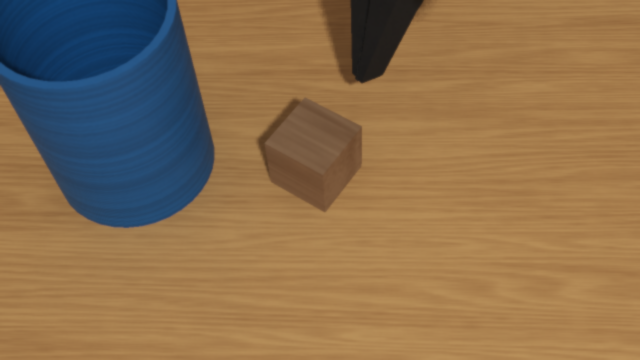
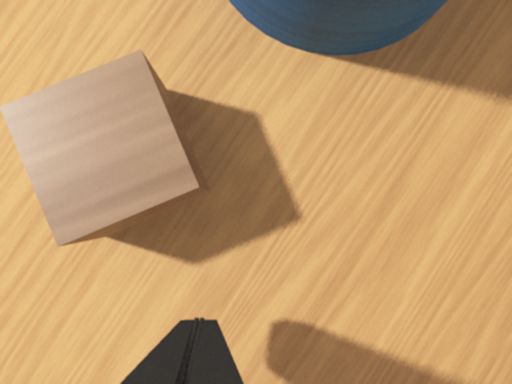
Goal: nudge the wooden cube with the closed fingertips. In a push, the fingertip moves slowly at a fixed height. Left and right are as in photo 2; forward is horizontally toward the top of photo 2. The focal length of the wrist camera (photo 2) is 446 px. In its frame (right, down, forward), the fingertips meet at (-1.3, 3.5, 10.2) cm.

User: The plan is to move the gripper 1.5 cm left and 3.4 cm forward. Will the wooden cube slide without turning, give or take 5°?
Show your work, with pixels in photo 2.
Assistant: The push goes from (199, 345) to (134, 197).
In photo 2, it goes mostly up.
The center of mass is at (120, 155). Projected to the push's height, it's at (110, 151).
The push's line passes through the center of mass.
Pushing up, through the center of mass, slides it with almost no turn.
Answer: Yes

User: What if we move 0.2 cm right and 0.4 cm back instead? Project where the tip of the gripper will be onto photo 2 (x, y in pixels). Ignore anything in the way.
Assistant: (210, 364)

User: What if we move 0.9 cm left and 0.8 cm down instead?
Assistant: (164, 334)

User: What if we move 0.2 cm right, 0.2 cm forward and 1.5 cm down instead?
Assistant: (213, 319)
